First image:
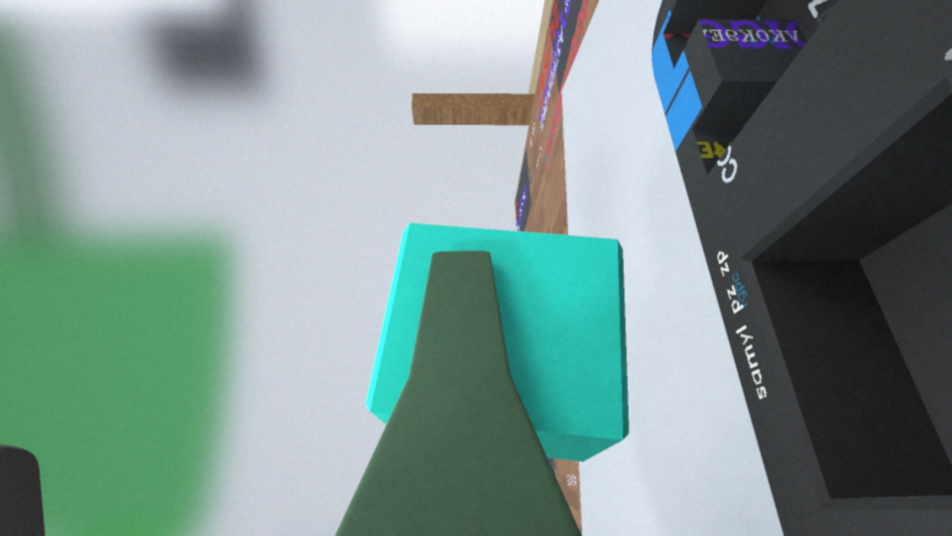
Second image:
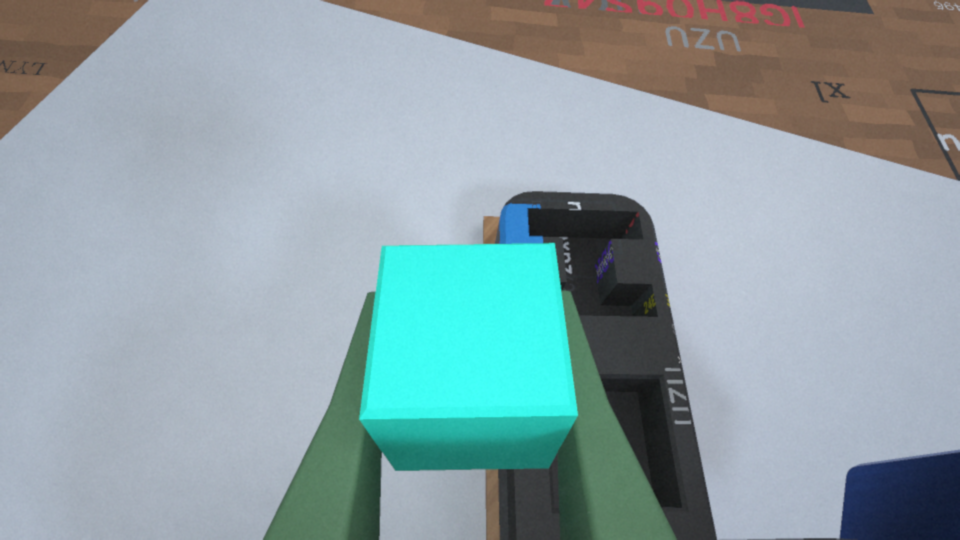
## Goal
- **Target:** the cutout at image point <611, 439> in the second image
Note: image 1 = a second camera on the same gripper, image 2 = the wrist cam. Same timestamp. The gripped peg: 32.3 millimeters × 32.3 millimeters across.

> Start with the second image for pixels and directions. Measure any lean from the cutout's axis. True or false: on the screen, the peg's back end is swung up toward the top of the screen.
True
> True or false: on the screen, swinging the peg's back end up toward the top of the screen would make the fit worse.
True
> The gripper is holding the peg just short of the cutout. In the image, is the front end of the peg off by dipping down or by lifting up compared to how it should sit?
down
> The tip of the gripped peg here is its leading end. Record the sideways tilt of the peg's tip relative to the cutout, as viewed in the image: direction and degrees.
Right, 4°
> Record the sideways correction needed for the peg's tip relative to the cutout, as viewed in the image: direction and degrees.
Left, 4°
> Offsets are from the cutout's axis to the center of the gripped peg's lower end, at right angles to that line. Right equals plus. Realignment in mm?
37.8 mm
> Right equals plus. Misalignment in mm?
-37.8 mm
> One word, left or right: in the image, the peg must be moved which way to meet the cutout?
right
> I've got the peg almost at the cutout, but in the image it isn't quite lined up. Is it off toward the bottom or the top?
top
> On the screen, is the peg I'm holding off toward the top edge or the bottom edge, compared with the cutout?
top
